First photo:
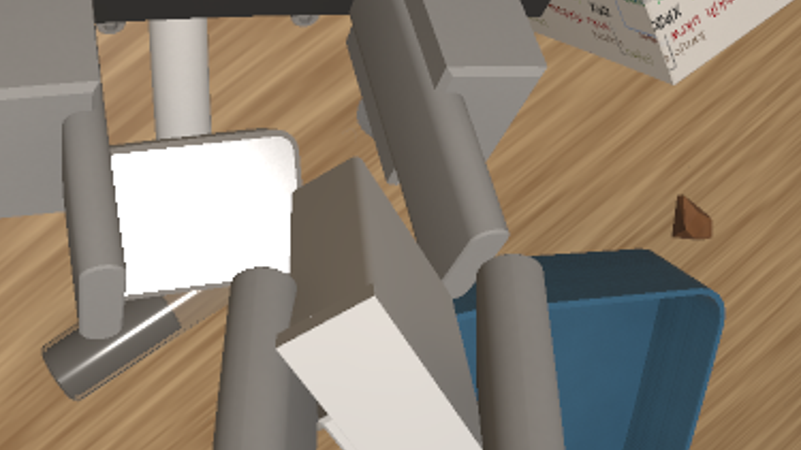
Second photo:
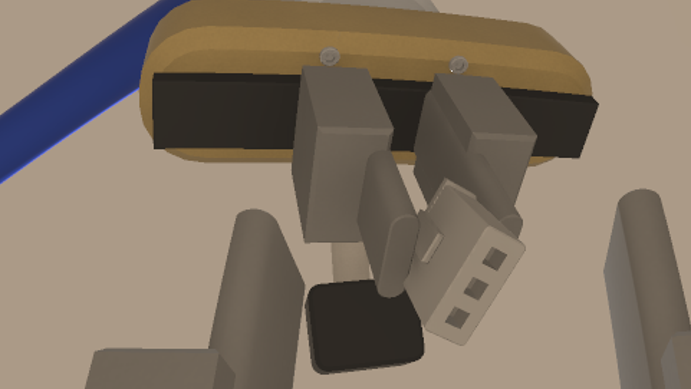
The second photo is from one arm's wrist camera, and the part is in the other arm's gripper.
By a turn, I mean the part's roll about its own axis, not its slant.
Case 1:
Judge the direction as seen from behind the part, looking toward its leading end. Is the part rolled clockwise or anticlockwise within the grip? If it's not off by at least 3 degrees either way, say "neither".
anticlockwise
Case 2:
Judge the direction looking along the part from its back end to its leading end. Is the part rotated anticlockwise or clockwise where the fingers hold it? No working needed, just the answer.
anticlockwise
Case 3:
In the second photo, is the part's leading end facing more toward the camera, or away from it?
toward
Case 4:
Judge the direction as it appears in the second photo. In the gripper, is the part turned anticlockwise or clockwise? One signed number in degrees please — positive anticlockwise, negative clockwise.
-26
